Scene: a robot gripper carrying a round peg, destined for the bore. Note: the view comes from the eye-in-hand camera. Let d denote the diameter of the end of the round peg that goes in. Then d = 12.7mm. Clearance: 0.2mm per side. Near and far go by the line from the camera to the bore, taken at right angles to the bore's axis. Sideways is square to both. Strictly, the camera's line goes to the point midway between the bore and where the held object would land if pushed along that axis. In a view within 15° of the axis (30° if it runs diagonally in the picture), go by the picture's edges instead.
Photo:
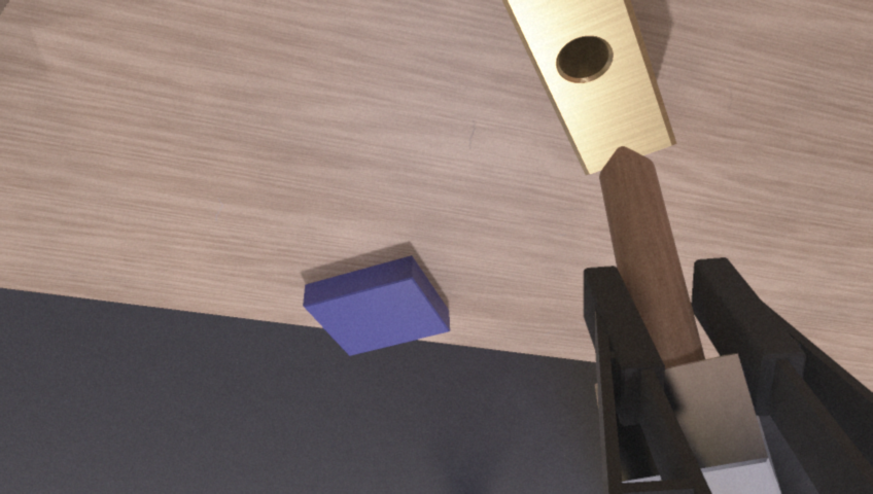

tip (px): (621, 150)
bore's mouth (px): (584, 60)
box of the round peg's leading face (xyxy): [615, 146, 627, 154]
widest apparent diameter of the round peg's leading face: 12 px
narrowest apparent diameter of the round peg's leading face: 8 px
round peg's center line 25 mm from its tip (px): (640, 232)
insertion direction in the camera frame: [-0.03, -0.77, 0.64]
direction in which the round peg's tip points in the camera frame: [-0.01, -0.79, 0.61]
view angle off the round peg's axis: 46.8 deg
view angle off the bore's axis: 37.9 deg
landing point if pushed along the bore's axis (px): (598, 67)

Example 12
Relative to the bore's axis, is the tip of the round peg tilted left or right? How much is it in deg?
1.8 deg right

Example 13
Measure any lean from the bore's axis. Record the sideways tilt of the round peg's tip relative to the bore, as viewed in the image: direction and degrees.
Right, 1.8°

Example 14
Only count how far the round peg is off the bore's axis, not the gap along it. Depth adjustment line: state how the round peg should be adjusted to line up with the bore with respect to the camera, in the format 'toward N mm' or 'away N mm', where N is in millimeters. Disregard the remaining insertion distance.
toward 3.7 mm

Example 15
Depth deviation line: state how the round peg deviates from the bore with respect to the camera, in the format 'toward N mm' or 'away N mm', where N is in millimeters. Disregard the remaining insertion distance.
away 3.7 mm

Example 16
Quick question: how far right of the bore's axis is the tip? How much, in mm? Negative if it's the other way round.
3.0

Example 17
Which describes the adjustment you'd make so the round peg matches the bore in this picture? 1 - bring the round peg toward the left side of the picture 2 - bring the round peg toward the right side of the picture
1

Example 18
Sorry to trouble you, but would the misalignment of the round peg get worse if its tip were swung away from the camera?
No

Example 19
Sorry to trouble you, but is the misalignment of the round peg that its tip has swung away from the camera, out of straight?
No
